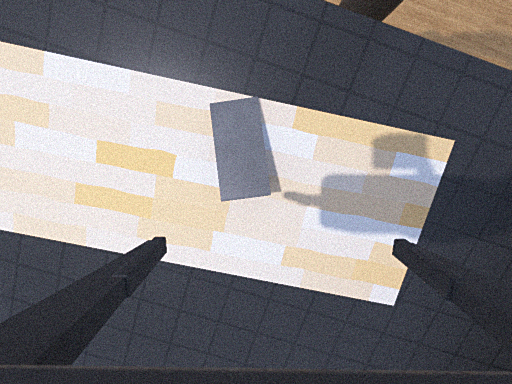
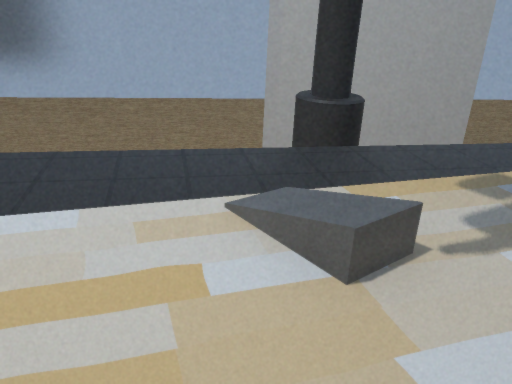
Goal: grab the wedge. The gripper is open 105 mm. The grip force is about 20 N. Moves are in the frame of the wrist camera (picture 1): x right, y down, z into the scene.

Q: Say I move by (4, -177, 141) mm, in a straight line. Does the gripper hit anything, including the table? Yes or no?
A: Yes
